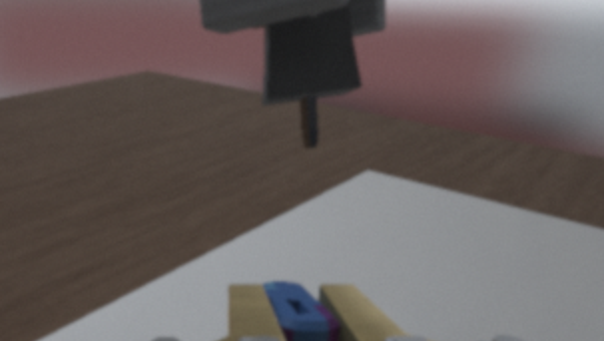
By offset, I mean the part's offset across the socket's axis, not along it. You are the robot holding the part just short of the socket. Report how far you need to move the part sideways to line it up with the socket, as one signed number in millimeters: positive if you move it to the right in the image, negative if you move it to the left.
-0.8 mm
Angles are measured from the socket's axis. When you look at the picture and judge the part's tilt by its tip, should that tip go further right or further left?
The tip should go further left.
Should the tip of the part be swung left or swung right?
It should be swung left.
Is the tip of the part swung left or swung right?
It's swung right.
